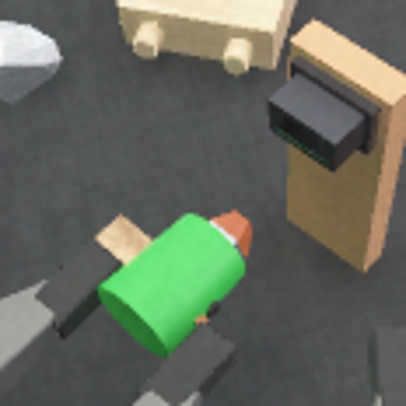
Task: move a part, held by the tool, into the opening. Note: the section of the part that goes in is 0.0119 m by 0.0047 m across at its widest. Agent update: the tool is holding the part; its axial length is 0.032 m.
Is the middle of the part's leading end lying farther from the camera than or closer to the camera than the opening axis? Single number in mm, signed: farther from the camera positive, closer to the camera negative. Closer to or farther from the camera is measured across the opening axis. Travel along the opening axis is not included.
5.9
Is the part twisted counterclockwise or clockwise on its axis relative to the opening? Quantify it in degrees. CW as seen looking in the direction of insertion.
Can't tell exactly from this view: somewhere between 10° clockwise and 19° counterclockwise. I'd look again from closer, or from another side.
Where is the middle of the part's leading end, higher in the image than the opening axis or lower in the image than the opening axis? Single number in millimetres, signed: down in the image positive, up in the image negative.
4.0
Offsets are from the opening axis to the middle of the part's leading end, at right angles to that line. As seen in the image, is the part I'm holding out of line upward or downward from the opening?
downward
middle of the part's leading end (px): (242, 218)
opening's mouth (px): (301, 136)
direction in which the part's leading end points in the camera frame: [0.66, -0.67, 0.34]
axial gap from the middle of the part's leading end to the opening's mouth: 20.0 mm
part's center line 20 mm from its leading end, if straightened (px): (175, 282)
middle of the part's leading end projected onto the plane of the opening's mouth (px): (303, 159)
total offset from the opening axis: 7.1 mm
